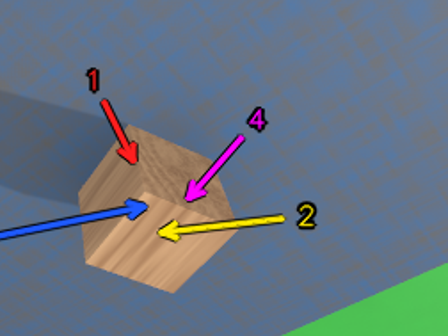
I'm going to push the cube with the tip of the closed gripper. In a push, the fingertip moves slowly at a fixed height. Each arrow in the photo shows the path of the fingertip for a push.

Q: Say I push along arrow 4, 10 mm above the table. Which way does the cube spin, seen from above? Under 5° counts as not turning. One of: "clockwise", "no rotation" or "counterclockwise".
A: clockwise
